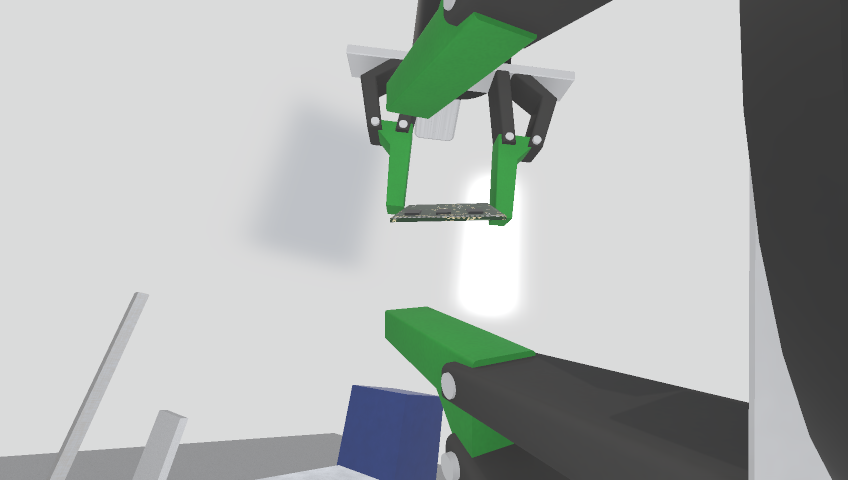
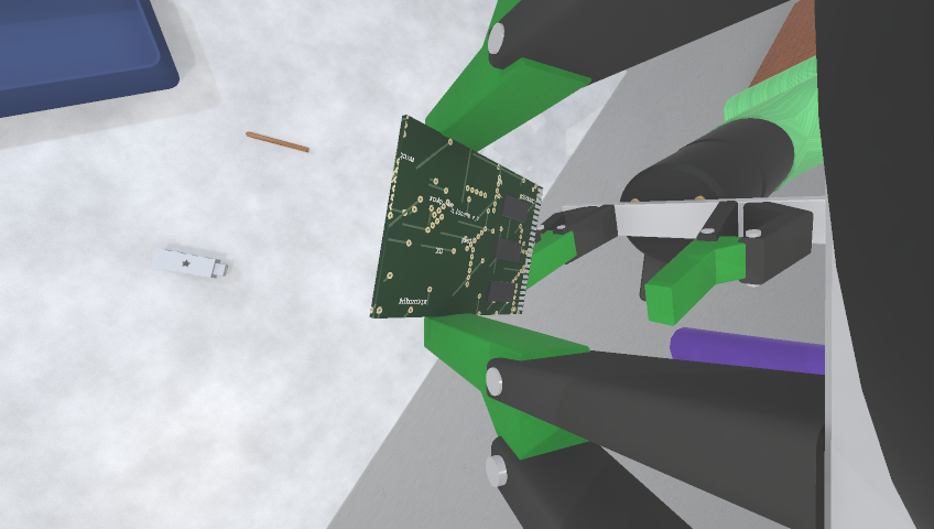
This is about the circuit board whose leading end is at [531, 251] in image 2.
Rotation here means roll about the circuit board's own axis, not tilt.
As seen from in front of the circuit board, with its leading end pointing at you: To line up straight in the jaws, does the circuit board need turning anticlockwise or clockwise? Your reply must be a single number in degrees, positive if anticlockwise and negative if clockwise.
-8.0
